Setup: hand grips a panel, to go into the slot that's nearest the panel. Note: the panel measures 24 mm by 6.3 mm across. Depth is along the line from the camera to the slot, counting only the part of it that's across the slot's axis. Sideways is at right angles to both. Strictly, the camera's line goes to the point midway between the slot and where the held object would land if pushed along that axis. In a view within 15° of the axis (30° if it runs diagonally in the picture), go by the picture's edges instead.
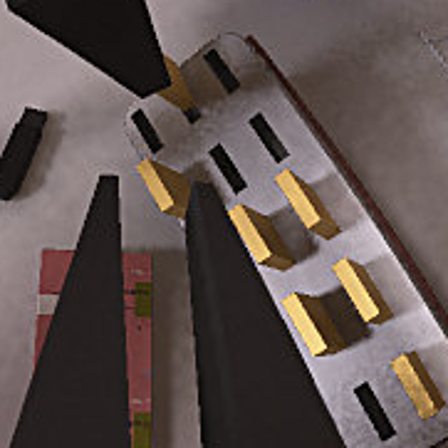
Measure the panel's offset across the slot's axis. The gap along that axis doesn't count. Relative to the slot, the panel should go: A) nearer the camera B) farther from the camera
A
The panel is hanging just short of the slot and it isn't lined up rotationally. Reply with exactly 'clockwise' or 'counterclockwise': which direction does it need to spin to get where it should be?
counterclockwise
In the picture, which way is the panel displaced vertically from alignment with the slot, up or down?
Up
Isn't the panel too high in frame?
Yes
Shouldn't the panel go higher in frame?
No
